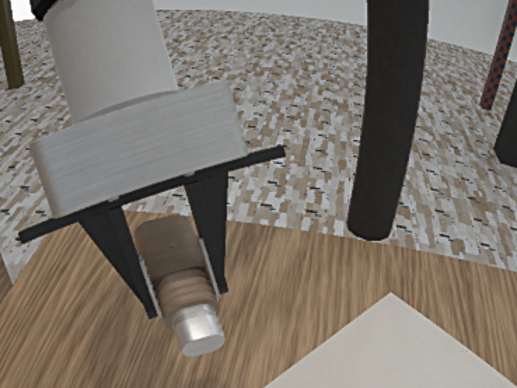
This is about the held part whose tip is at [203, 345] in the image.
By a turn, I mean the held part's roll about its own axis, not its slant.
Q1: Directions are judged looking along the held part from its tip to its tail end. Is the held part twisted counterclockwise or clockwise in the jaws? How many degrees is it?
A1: Clockwise, 9 deg

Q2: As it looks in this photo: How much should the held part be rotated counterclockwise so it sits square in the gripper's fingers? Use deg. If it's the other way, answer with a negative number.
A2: 9
